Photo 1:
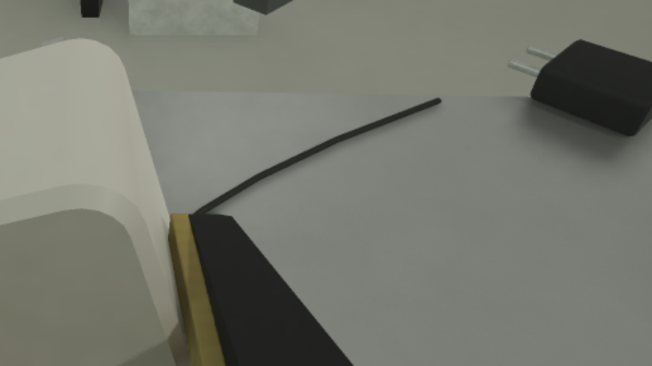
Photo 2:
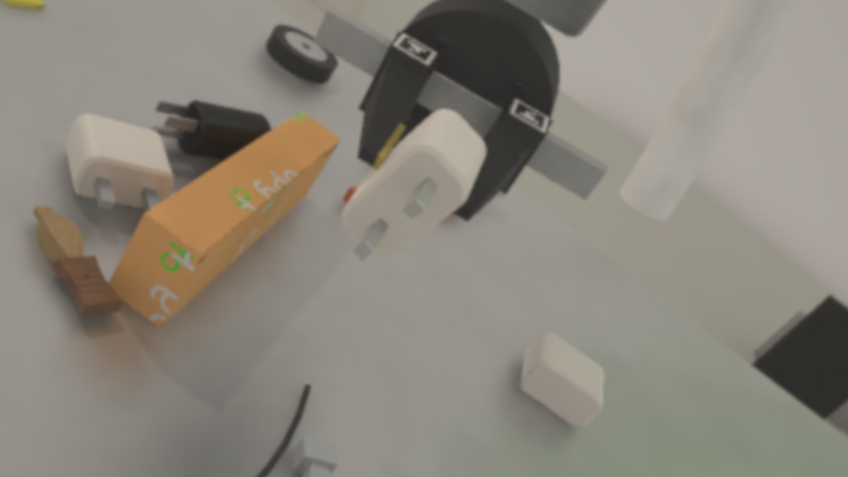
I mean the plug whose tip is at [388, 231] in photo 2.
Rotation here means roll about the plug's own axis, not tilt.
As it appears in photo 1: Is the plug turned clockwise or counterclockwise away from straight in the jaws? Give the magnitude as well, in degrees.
counterclockwise, 17°
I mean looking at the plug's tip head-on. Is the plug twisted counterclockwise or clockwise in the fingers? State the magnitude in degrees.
clockwise, 17°
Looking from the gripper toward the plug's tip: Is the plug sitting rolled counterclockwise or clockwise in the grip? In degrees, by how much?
counterclockwise, 17°
